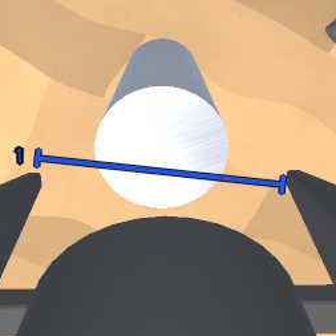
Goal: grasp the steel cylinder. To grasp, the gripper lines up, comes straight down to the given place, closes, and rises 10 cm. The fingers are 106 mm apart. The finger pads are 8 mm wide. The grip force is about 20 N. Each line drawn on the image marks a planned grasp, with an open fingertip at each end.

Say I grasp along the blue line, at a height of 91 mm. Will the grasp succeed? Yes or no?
No
